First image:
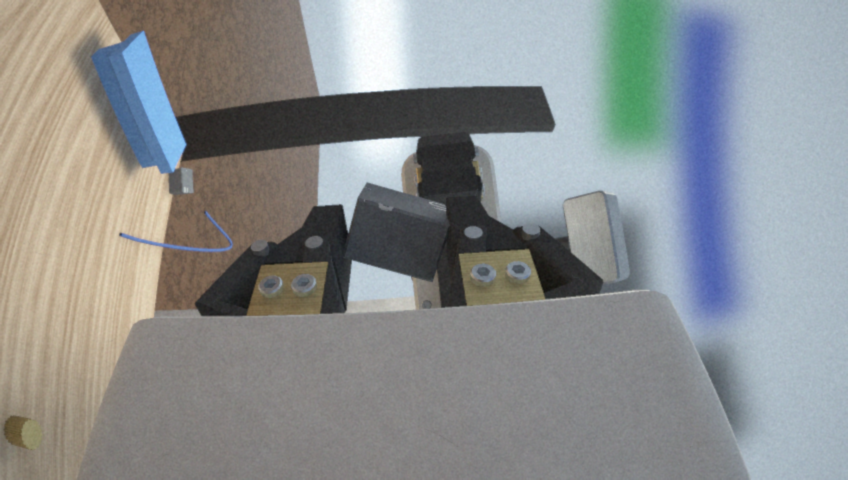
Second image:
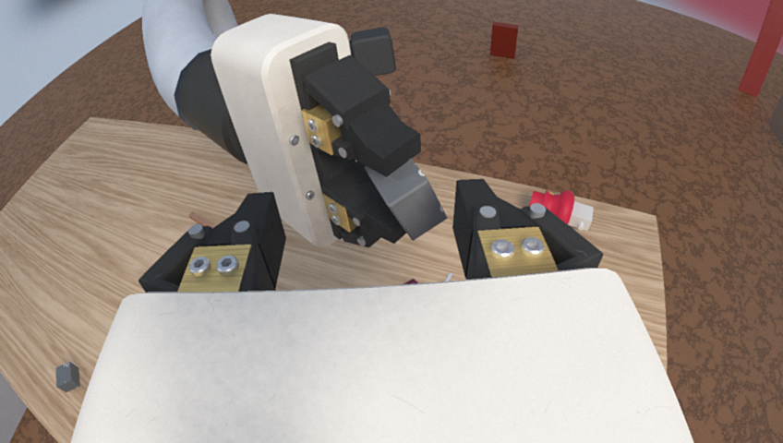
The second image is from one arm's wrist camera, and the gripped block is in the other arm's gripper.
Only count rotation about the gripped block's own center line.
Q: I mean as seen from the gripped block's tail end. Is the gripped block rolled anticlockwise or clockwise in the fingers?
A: Clockwise
